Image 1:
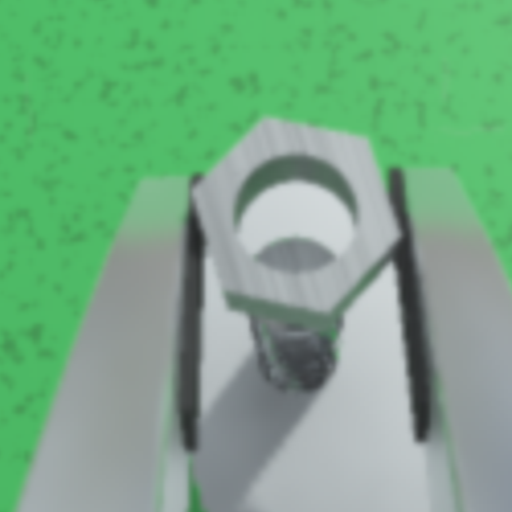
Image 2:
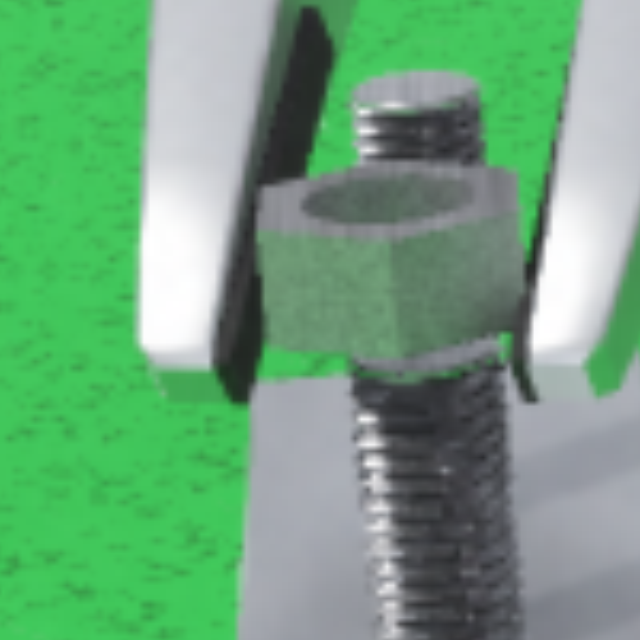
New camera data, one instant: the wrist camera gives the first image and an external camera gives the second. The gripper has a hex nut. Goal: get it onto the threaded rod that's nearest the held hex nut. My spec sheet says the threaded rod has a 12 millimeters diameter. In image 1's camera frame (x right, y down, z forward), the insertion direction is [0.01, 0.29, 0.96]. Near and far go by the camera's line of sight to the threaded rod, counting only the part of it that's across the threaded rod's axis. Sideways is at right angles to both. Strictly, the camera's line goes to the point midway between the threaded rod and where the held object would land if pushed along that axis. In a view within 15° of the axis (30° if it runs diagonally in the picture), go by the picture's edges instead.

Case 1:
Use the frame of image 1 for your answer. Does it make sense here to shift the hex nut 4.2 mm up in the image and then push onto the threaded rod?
No. That move goes the wrong way. Move the hex nut 4.2 mm down in the image. Then slide it straight on.
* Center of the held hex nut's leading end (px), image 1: (296,238)
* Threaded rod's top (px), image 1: (295,284)
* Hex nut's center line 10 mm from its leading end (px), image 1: (295,213)
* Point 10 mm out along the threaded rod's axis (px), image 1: (293,263)
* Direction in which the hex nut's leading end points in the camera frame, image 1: [0.01, 0.29, 0.96]
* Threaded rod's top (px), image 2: (423,348)
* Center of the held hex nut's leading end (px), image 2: (399,316)
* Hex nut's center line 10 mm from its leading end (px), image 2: (389,201)
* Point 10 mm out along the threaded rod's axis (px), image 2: (413,234)
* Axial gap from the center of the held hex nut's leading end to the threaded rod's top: 4.3 mm
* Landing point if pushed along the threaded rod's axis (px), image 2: (404,365)
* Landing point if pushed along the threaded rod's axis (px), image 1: (297,248)
